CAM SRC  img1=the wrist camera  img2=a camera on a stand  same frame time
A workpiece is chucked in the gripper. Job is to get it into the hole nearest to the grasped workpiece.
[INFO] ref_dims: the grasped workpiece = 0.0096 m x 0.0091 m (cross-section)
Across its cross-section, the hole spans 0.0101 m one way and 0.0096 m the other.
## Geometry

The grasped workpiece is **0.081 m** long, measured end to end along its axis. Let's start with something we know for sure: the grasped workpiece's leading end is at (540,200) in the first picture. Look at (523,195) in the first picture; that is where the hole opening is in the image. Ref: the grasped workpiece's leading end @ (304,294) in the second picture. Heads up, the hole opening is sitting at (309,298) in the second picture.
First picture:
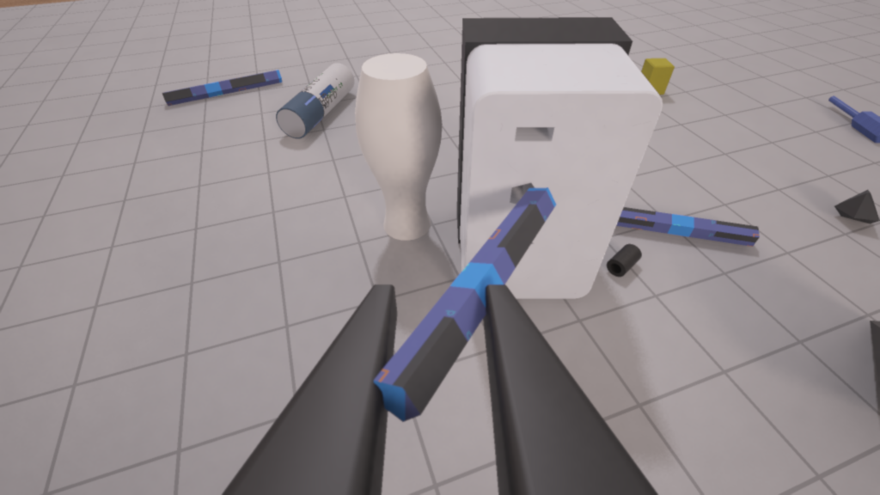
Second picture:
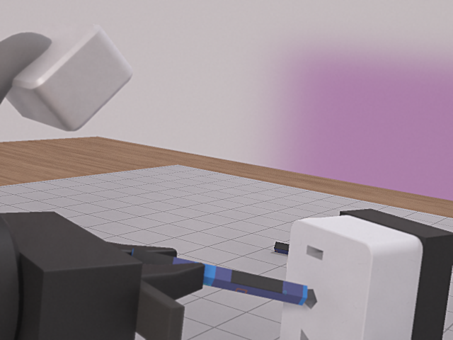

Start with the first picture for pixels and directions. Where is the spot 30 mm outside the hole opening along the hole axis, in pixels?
(539,262)
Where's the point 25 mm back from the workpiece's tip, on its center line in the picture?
(512,239)
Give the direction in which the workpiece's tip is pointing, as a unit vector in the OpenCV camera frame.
[0.47, -0.50, 0.73]
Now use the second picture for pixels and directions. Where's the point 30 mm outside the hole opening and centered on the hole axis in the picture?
(260,307)
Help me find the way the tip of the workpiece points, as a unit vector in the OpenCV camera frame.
[0.96, 0.23, 0.17]
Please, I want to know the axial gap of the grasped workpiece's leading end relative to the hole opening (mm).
7.4
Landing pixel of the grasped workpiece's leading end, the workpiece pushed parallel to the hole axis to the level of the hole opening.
(315,292)
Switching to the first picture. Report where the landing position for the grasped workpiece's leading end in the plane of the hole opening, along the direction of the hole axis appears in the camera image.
(536,185)
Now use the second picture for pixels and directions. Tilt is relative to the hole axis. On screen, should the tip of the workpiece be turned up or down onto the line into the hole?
up
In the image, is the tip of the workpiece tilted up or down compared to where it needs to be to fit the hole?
down
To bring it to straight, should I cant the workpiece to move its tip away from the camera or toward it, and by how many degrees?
Tip away from the camera, 22°
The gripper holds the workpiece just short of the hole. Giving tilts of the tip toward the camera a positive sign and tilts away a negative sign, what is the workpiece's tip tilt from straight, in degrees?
+22°
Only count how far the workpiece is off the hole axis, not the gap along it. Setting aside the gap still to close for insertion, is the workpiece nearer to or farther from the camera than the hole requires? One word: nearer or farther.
nearer
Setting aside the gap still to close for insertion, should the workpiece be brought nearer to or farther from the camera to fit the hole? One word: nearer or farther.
farther
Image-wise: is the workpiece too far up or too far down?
Too far up
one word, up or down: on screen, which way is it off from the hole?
up
